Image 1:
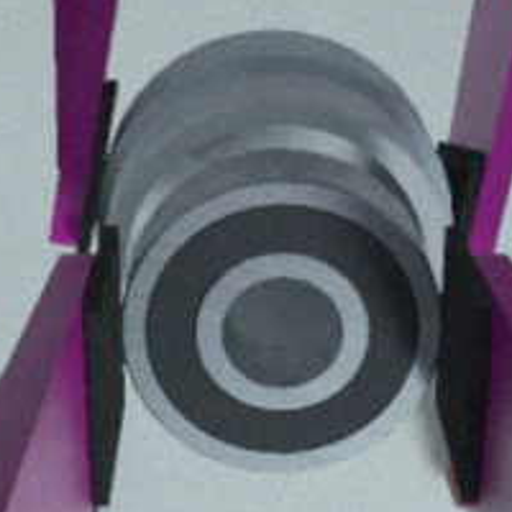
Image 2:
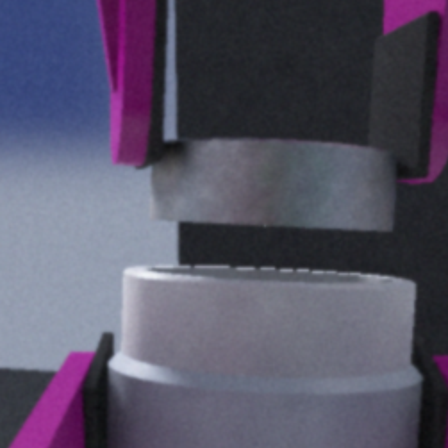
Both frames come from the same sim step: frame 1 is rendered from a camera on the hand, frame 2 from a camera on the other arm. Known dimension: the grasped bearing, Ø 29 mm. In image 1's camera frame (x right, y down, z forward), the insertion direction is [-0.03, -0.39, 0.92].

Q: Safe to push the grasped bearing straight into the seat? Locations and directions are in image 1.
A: Yes. It's lined up and straight, so push it straight in.
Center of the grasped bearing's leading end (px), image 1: (279, 294)
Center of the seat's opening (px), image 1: (277, 270)
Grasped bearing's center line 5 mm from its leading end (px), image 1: (281, 315)
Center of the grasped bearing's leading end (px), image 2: (270, 225)
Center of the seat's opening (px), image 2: (269, 274)
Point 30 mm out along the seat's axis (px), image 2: (281, 17)
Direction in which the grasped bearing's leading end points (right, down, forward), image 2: [-0.05, 0.99, 0.13]
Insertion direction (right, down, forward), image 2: [-0.04, 0.99, 0.13]
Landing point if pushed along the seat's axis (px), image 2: (268, 274)
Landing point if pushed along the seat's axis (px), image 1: (278, 270)
